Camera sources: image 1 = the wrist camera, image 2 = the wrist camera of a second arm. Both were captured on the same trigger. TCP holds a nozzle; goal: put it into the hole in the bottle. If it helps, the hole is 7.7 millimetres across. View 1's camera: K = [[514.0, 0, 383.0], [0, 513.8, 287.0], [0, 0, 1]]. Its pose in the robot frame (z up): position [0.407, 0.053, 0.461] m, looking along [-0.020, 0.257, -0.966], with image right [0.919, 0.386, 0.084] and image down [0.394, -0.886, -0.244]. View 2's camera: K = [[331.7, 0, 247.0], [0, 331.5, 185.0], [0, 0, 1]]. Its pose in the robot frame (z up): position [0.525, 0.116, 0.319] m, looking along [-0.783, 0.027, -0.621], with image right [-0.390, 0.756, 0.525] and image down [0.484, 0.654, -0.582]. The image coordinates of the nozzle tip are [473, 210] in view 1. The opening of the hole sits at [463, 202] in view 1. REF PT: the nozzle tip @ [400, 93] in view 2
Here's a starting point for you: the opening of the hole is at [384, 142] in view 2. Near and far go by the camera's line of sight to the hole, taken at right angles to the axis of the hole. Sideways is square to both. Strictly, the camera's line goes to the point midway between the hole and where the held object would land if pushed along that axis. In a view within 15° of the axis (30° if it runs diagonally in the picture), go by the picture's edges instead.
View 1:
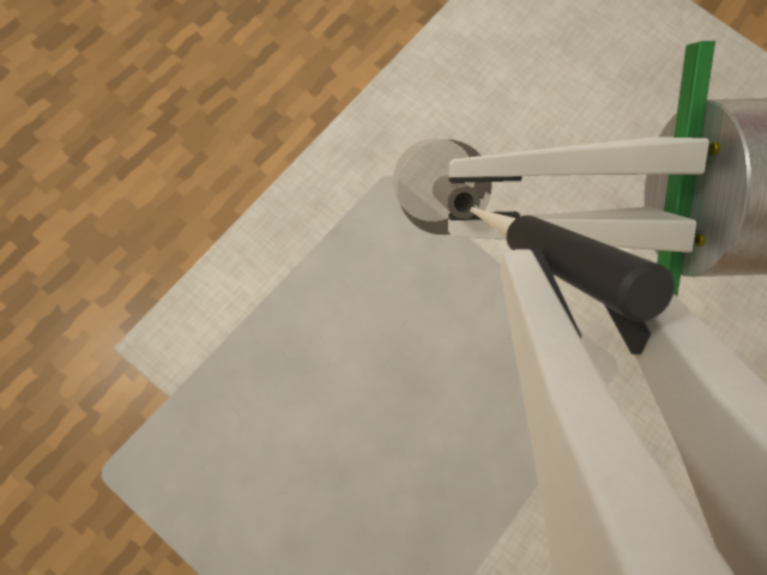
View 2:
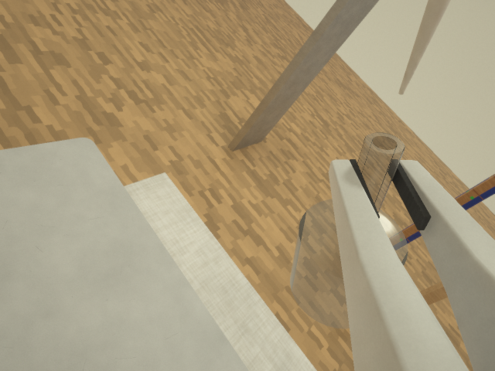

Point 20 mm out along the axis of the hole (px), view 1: [475, 210]
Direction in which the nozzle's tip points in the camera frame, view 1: [-0.15, -0.29, 0.94]
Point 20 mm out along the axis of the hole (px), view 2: [405, 83]
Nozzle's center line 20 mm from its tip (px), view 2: [430, 21]
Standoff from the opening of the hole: 17.1 mm
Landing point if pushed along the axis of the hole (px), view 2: [383, 142]
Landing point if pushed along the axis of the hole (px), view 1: [463, 203]

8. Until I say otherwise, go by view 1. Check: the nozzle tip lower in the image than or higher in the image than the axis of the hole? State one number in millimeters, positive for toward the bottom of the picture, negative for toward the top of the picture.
0.3

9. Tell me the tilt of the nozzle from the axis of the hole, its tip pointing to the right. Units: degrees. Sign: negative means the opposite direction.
-6

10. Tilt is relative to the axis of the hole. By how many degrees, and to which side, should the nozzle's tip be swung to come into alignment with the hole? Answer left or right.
6 degrees, right

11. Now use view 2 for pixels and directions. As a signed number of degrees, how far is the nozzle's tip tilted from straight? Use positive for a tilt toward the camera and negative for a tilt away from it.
-6°

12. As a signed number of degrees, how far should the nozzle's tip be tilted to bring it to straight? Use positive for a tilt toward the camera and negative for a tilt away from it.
+6°
